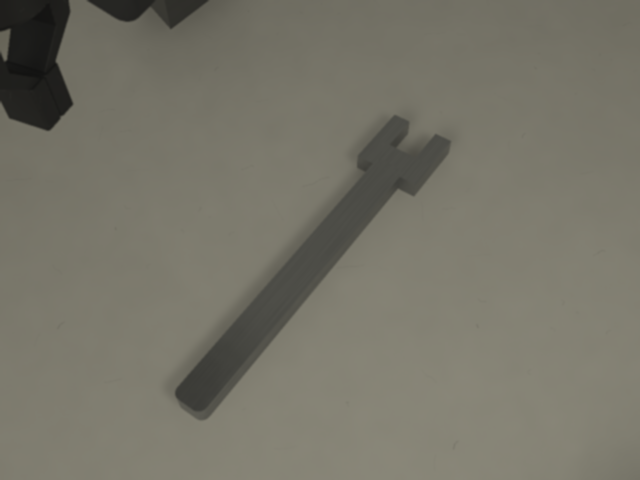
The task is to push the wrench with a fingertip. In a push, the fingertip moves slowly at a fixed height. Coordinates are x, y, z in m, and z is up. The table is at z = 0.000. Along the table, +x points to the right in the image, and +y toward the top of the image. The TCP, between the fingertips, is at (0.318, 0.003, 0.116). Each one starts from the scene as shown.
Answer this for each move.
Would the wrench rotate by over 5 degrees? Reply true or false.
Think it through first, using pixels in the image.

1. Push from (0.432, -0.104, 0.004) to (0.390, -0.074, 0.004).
Center of mass: (330, 240)
Path: (271, 395) to (199, 346)
Looking along the push, its line passes 0.103 m left of the center of mass.
Pushing on the left turns it clockwise.
Answer: true

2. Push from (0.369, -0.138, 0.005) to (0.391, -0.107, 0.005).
Center of mass: (330, 240)
Path: (148, 457) to (196, 400)
The line of the push goes through the center of mass.
That leaves almost no lever to turn it.
Answer: false

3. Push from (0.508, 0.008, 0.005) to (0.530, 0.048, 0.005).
Center of mass: (330, 240)
Path: (398, 230) to (426, 182)
Looking along the push, its line passes 0.034 m right of the center of mass.
The fingertip meets that side 47° from head-on, so it slides along it, and the force ends up near the center of mass.
Answer: false
